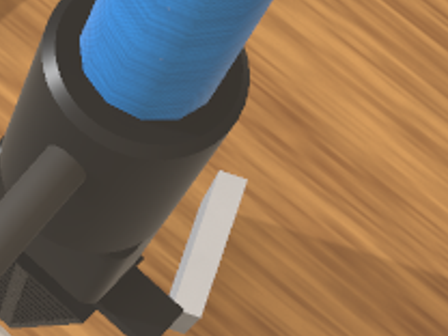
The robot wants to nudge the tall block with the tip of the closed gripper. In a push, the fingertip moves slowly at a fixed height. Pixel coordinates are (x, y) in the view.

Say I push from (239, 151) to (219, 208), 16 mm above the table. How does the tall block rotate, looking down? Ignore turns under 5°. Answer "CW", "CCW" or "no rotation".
no rotation
